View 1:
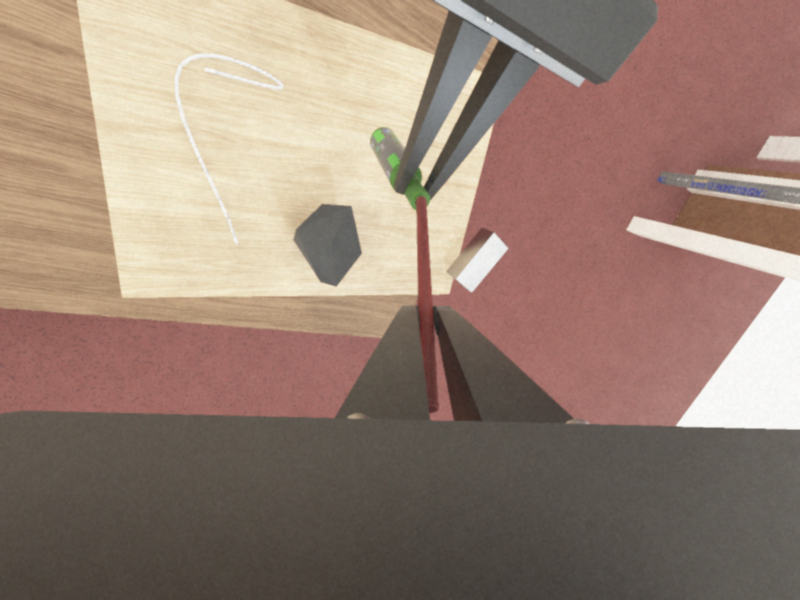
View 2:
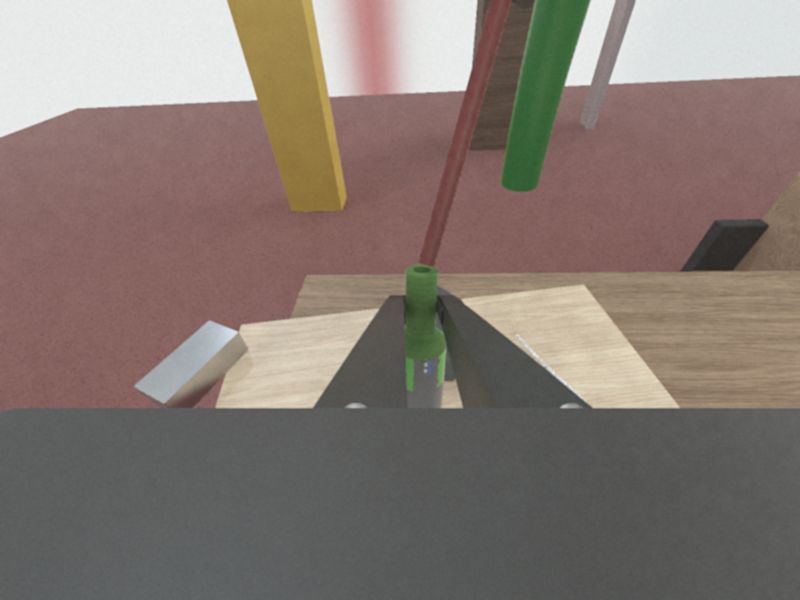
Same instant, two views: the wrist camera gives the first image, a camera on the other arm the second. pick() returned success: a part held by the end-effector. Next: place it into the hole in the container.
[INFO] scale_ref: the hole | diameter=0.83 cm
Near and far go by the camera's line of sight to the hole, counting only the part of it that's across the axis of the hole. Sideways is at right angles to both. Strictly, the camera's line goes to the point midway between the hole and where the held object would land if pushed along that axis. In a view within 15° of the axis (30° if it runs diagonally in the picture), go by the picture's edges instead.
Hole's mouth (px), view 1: (420, 201)
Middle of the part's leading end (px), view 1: (421, 201)
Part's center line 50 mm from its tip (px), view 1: (422, 243)
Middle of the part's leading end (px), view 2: (426, 263)
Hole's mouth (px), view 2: (422, 269)
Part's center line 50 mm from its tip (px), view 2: (459, 148)
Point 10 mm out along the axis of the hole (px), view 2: (422, 249)
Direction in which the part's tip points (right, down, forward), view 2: [-0.25, 0.92, 0.29]
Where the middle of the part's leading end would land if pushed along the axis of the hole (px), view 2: (426, 271)
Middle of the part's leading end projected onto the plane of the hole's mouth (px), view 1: (419, 198)
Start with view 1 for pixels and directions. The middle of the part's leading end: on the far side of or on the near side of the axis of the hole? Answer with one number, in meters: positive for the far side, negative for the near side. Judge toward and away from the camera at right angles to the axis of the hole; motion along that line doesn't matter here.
-0.0027
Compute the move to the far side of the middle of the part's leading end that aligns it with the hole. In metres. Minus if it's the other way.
+0.0027
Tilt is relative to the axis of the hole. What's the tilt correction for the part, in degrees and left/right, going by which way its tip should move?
14.7° left
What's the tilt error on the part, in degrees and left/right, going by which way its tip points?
14.7° right
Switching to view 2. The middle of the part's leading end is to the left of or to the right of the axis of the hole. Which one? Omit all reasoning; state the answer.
Right
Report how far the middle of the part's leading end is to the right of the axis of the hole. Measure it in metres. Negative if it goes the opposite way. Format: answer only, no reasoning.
+0.0019
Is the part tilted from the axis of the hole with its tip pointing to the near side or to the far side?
Near side
